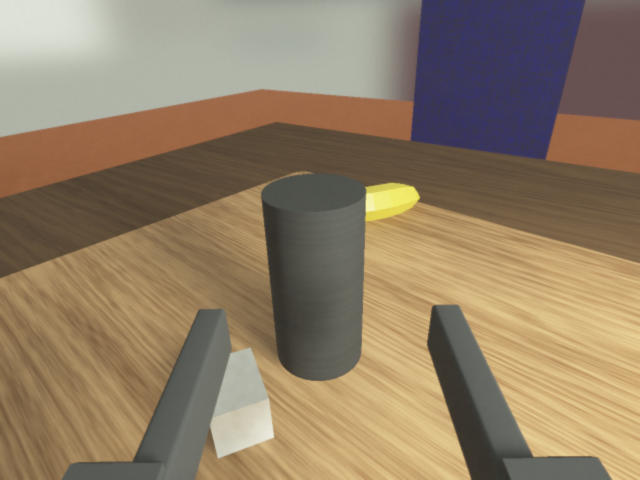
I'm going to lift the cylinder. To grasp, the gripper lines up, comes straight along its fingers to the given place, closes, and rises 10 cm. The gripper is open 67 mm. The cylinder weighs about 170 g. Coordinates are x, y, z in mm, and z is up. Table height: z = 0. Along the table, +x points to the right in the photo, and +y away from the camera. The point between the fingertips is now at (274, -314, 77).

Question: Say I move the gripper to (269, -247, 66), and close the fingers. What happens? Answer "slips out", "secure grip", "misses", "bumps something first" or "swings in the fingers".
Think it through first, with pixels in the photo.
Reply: Open fingertips: (249, 257) and (383, 254)
Their height above the table: 66 mm
Way in: clear.
The fingers overlap it by 20 mm from their tips.
Width at the pads: 47 mm
Once gripped, the pads press on it about 15° from head-on.
Weight: about 170 g
Center of mass: (316, 278)
The pads can hold that.
Answer: secure grip
